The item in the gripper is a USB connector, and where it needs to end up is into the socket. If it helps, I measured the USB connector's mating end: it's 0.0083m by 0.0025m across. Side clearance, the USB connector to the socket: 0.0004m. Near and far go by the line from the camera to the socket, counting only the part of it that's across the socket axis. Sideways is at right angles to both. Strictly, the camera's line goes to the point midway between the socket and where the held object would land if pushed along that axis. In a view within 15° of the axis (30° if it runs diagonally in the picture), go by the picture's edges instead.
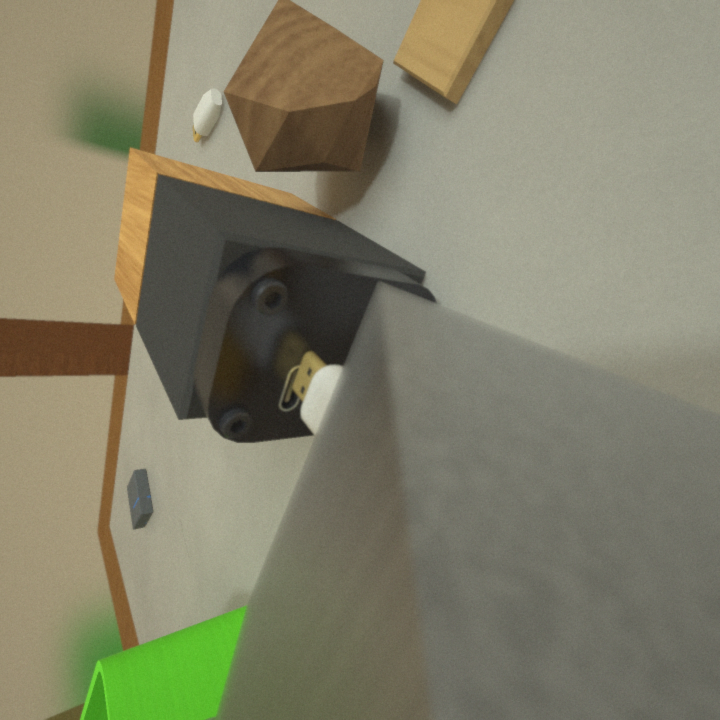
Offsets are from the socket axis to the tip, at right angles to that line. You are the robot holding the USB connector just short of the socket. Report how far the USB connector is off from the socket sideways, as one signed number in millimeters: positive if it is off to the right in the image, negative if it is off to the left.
+3.3 mm
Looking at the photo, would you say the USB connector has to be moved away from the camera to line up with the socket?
Yes
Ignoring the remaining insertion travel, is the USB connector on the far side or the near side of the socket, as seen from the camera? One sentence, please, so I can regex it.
It is on the near side.
